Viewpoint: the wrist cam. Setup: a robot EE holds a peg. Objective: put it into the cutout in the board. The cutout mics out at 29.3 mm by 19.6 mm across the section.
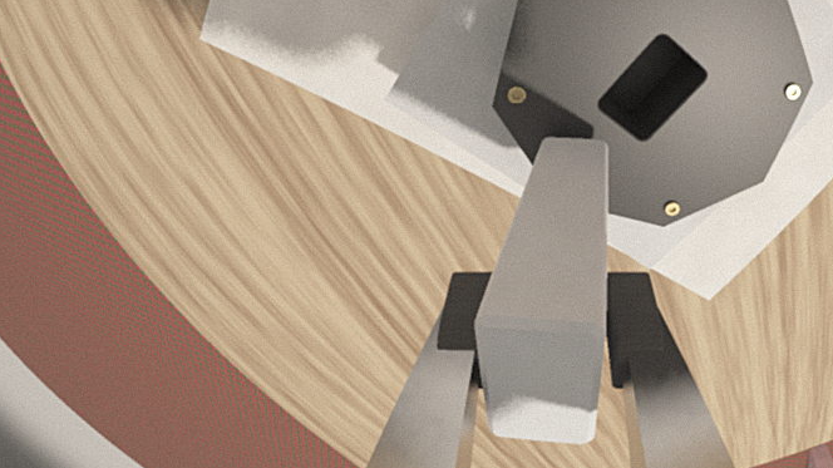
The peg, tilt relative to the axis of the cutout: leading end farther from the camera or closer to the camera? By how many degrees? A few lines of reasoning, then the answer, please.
Leading end at [573, 182]
50 mm back along its center line: [558, 278]
If it were straight, that would be at [585, 297]
The difference has a component of 23.5 px closer to the camera
At about 3.62 px/mm, that's 23.5 / 3.62 = 6.5 mm
Its rear end leans asin(6.5 / 50) = 7° that way, so its leading end points farther from the camera
=> farther, 7°
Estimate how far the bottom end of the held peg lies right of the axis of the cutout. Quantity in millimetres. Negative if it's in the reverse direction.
-30.5
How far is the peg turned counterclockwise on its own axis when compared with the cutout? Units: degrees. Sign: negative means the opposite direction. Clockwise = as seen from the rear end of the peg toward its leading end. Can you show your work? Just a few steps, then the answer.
Across its leading end, its midline runs from [546, 181] to [601, 184]
Matched to the cutout, that would run from [552, 166] to [594, 198]
So it's rolled about 38° counterclockwise
=> 38
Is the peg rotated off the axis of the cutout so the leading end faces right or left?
right
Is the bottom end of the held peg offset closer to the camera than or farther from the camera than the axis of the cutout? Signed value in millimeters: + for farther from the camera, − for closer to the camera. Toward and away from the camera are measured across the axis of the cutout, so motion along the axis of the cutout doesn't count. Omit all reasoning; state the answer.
18.5
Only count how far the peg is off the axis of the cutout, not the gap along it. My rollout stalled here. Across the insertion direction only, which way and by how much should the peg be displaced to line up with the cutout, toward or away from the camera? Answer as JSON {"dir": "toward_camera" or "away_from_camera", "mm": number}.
{"dir": "toward_camera", "mm": 18.5}
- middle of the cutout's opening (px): [652, 89]
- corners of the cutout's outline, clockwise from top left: [662, 31], [709, 75], [643, 143], [594, 105]
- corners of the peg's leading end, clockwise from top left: [546, 140], [603, 142], [598, 222], [546, 219]
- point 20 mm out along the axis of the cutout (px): [668, 114]
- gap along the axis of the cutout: 7.2 mm
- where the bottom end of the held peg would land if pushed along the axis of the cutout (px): [572, 171]
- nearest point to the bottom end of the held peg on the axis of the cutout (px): [658, 97]
